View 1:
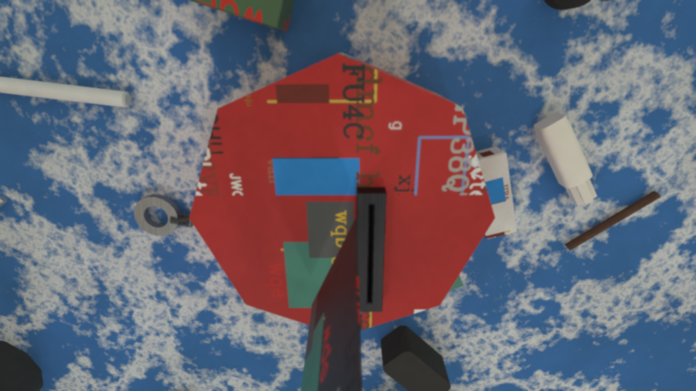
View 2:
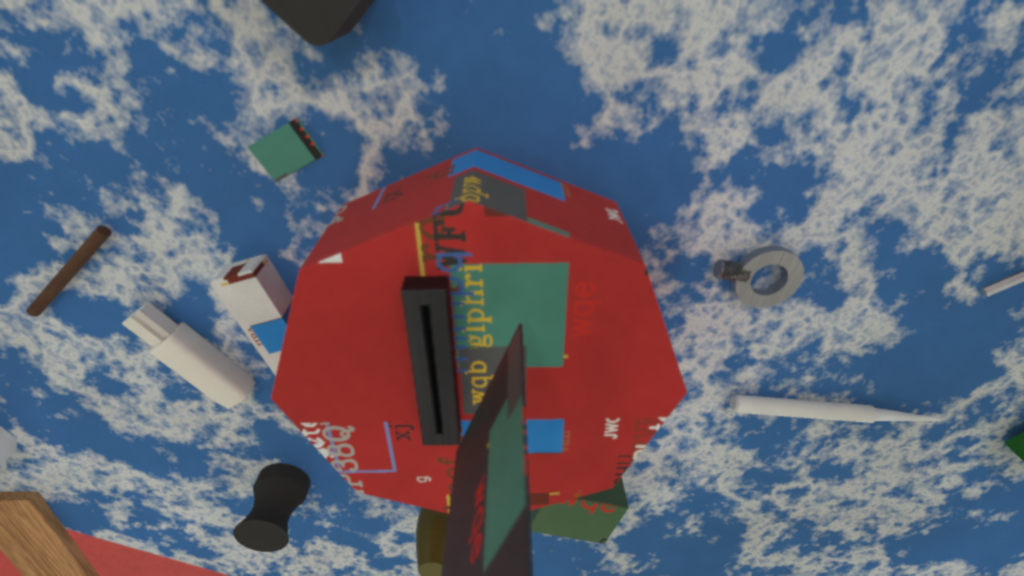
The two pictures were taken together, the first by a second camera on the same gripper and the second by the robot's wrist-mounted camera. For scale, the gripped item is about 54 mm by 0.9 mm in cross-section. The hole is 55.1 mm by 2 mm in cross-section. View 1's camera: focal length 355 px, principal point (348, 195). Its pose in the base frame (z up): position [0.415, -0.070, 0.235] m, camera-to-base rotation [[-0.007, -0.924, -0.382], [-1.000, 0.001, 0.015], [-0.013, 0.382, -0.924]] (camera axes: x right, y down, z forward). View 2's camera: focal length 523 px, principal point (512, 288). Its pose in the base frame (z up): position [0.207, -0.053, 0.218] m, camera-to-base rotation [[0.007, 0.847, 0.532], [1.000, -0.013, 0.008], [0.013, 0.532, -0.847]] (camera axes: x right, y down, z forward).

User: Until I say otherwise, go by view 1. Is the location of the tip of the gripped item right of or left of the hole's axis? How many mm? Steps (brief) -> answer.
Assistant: Tip at (332, 264), hole at (370, 257)
Gap along the axis ≈ 6.9 mm
Pushed straight in, it lands at (333, 256)
Its miss has a component of 37.0 px left
Scale that way ≈ 2.08 px/mm
Offset = 37.0 / 2.08 = 17.8 mm
So: 17.8 mm left
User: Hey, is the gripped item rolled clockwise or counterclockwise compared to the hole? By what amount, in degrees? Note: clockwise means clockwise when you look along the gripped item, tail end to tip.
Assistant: 23° clockwise
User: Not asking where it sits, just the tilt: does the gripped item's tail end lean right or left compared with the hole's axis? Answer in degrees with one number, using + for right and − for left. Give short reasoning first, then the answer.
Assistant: Tip at (332, 264)
50 mm back along its center line: (326, 358)
If it were straight, that would be at (324, 349)
The difference has a component of 1.2 px right
At about 2.97 px/mm, that's 1.2 / 2.97 = 0.4 mm
Its tail end leans asin(0.4 / 50) = 0° that way
So: 0
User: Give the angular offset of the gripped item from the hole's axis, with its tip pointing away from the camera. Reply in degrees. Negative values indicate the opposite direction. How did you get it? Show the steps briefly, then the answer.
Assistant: If it were straight, the gripped item would be seen about 34° from end-on
It's seen about 39° from end-on
Its tail end leans 39 - 34 = 5° away from the camera, so its tip points towards the camera
So: -5
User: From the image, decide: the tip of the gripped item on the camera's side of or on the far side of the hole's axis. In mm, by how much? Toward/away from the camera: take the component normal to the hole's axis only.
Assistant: 0.2 mm to the camera's side
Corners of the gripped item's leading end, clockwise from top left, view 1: (353, 221), (355, 221), (314, 303), (312, 302)
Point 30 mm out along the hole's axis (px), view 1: (373, 297)
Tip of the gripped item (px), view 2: (487, 391)
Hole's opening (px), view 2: (433, 376)
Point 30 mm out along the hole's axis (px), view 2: (420, 449)
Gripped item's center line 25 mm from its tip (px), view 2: (483, 448)
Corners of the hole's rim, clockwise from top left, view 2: (421, 307), (428, 307), (442, 434), (436, 434)
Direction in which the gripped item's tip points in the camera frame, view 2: [-0.01, -0.46, 0.89]
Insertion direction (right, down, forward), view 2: [-0.01, -0.53, 0.85]
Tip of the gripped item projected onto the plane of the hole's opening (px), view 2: (487, 376)
